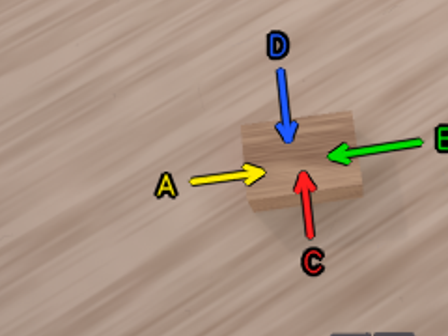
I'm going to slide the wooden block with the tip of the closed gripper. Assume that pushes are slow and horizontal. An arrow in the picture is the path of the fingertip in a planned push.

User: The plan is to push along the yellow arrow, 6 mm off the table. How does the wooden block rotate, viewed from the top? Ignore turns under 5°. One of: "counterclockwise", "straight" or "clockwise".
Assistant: straight
